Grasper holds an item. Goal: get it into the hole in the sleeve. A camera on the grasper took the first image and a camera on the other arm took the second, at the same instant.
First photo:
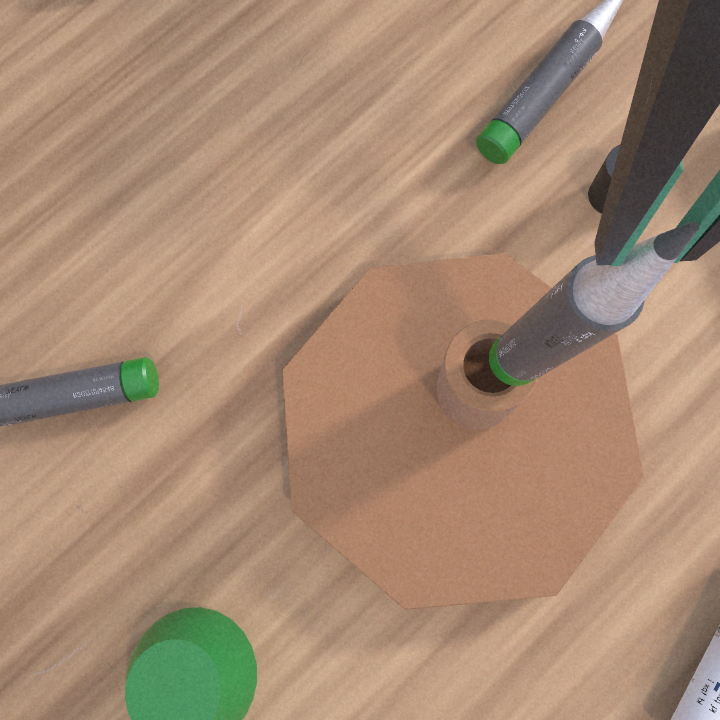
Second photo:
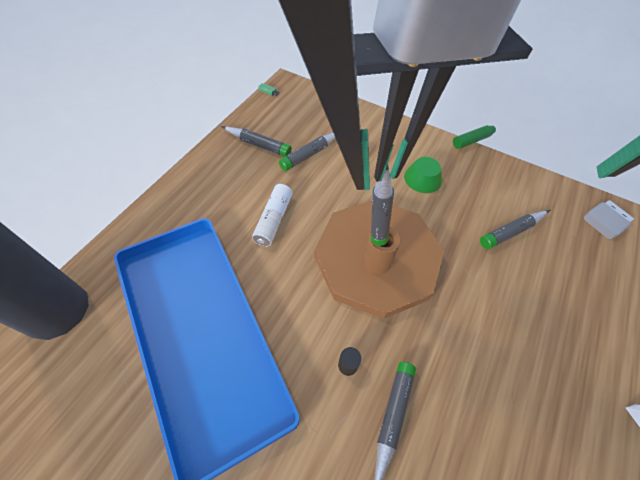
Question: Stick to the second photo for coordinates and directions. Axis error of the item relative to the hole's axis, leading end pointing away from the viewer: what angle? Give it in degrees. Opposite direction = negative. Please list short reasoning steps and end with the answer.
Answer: If it were straight, the item would be seen about 34° from end-on
It's seen about 32° from end-on
Its tail end leans 34 - 32 = 2° toward the viewer, so its leading end points away from the viewer
Answer: 2
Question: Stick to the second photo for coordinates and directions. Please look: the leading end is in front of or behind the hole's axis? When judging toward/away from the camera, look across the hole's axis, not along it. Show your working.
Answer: The second photo: leading end at (379, 238), hole at (384, 238)
The first photo: leading end at (514, 360), hole at (491, 364)
Let g be the gap along the axis, d the offset away from the second photo's camera, and s the offset to the right in the second photo
s ≈ -4.7 mm
In the second photo it looks -1.4 mm out along the axis: 0.56 g + 0.83 d + 0.01 s = -1.4
In the first photo it looks 4.4 mm out along the axis: 0.25 g - 0.96 d + 0.07 s = 4.4
Solving: g = 3.5 mm, d = -4.0 mm
Answer: In front
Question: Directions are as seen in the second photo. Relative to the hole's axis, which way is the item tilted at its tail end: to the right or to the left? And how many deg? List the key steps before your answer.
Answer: Leading end at (379, 238)
50 mm back along its center line: (382, 204)
If it were straight, that would be at (389, 203)
The difference has a component of 6.7 px to the left
At about 1.32 px/mm, that's 6.7 / 1.32 = 5.1 mm
Its tail end leans asin(5.1 / 50) = 6° that way, so its leading end points to the right
Answer: 6° left
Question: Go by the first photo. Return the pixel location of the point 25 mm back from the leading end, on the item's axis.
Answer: (541, 340)
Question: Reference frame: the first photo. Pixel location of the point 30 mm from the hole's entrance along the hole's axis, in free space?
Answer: (507, 338)
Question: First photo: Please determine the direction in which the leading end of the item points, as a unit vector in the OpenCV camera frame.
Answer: [-0.06, 0.21, 0.98]
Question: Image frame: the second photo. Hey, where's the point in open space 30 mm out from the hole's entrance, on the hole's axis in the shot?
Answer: (391, 219)
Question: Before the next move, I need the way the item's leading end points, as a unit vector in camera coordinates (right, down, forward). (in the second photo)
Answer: [0.07, 0.53, 0.84]
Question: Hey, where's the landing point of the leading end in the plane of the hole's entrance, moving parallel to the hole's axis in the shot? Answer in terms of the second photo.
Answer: (378, 240)
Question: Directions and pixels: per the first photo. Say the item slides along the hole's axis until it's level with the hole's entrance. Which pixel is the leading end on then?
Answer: (512, 362)
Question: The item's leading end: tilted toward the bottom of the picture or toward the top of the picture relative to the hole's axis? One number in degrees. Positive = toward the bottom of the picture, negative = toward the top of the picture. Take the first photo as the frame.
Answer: -1
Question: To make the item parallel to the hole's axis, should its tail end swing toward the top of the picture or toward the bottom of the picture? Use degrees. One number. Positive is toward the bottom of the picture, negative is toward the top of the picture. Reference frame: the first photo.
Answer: -1
